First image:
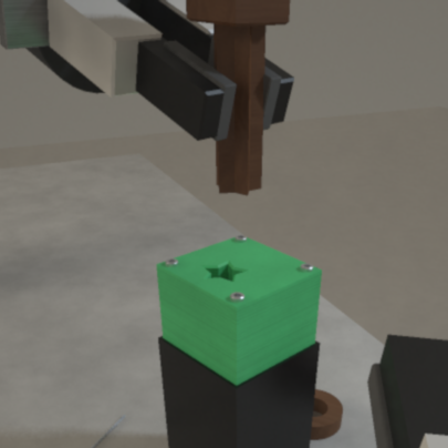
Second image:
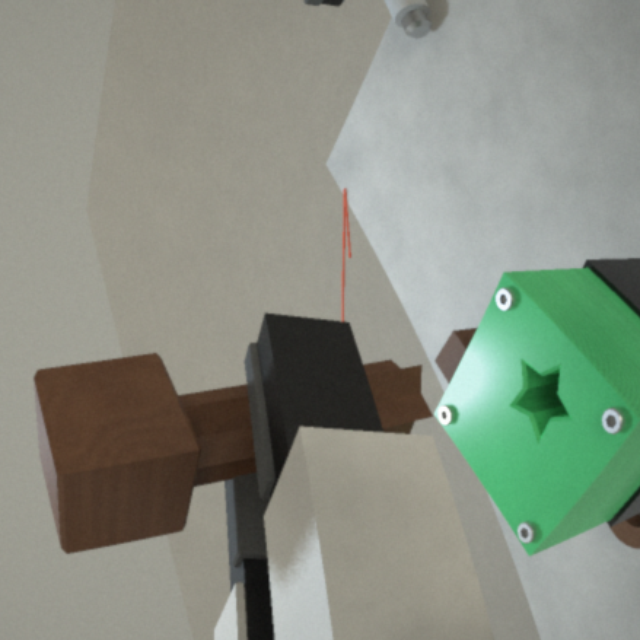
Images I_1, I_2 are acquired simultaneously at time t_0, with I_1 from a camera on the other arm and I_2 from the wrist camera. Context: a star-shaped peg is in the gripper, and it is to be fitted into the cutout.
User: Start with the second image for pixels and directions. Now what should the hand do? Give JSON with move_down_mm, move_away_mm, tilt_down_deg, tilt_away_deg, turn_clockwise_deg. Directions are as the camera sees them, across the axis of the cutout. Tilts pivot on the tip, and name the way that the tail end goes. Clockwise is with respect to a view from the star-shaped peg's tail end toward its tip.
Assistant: {"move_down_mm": 7.5, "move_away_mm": -6.3, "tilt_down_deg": -2, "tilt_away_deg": 0, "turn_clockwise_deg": 0}
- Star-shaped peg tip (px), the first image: x=237, y=188
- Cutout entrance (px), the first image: x=223, y=271
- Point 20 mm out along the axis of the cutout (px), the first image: x=222, y=231
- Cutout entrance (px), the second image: x=540, y=398
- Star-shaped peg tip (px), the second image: x=407, y=396
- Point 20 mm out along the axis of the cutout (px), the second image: x=491, y=409
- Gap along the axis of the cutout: 42 mm
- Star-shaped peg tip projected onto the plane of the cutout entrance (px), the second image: x=519, y=375
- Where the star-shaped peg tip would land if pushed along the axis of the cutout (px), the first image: x=237, y=277
